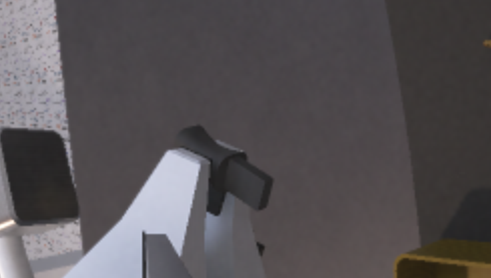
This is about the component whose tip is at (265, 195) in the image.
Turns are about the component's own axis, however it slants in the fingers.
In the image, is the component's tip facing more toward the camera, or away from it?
Toward

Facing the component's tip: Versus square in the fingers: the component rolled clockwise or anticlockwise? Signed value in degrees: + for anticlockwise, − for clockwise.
11.1

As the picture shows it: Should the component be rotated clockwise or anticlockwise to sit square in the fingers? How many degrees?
11.1° clockwise
